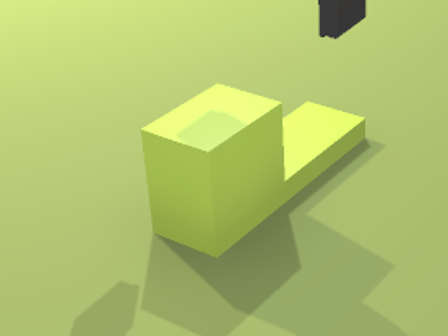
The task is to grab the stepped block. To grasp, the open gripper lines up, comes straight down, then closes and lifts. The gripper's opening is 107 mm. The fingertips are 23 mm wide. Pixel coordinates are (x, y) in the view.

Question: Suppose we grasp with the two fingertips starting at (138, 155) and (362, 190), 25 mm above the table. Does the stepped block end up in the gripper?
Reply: Yes
